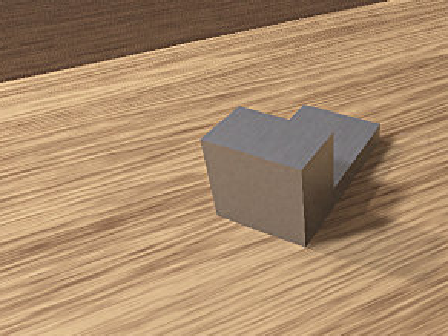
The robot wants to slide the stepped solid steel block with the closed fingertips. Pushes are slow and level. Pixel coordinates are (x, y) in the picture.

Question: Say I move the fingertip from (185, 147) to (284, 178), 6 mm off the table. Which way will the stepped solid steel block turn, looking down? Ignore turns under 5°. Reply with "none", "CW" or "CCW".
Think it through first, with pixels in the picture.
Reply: In the picture, it goes mostly right.
The center of mass is at (290, 165). Projected to the push's height, it's at (291, 181).
The push's line passes through the center of mass.
Pushing right, through the center of mass, slides it with almost no turn.
Answer: none
